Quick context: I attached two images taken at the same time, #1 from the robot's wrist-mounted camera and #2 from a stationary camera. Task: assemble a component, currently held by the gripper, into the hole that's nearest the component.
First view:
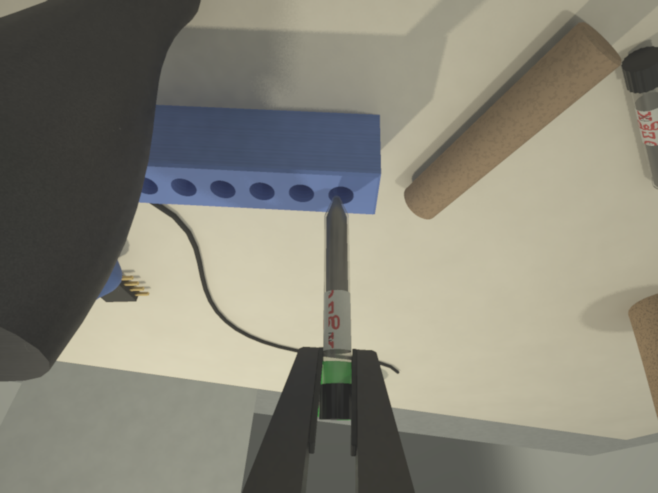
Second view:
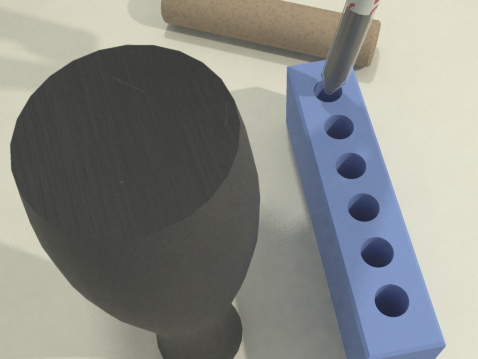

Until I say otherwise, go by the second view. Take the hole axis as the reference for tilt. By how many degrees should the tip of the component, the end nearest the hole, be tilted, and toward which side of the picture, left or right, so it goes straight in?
10° to the right
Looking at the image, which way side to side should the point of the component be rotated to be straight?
Right
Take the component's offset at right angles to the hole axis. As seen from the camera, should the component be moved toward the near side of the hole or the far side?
far
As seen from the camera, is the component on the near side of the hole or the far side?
near
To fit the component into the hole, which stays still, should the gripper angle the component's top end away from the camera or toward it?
Angle the top end 7 degrees toward the camera.
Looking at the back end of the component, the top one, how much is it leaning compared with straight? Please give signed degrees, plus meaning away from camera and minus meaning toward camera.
+7°
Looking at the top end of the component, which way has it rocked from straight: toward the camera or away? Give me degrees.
Away from the camera, 7°
